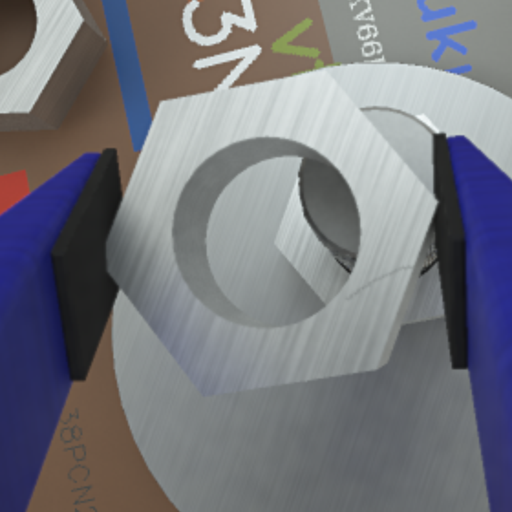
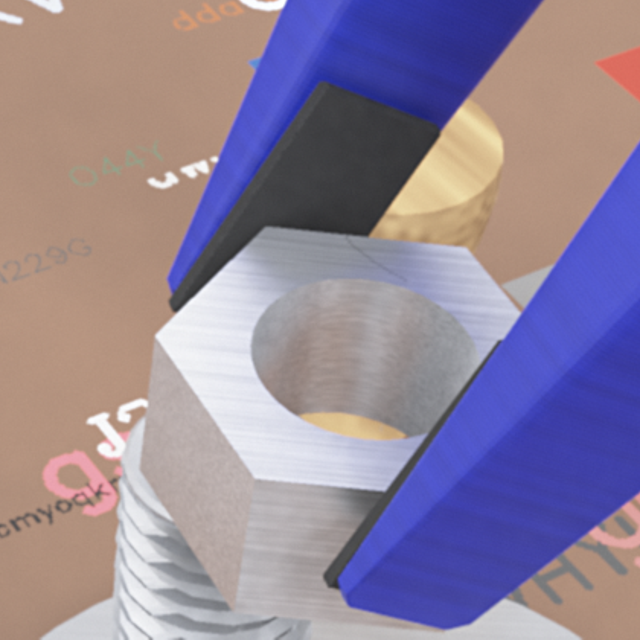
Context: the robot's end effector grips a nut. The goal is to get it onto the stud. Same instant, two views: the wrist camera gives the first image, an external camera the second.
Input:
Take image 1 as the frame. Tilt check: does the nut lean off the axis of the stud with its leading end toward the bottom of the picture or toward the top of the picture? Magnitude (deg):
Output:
2 degrees up
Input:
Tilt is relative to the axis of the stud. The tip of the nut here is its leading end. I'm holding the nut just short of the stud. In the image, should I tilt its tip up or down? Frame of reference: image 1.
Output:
Down
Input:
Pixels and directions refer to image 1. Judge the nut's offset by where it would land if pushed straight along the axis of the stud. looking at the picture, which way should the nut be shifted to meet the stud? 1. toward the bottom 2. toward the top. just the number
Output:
2
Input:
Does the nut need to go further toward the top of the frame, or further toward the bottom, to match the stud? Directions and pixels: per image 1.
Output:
Further toward the top
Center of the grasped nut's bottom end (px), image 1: [288, 240]
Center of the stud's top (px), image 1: [375, 182]
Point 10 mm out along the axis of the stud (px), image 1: [372, 172]
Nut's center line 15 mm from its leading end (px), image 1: [272, 234]
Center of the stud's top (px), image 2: [225, 455]
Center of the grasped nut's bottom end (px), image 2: [340, 491]
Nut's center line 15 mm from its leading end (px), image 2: [359, 393]
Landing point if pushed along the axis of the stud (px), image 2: [337, 516]
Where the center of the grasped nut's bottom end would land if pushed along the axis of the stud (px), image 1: [291, 242]
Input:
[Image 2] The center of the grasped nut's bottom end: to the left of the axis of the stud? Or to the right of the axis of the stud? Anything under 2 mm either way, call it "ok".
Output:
Right
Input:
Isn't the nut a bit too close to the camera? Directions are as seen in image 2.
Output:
Yes
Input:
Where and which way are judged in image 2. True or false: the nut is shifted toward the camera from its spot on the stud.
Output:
True
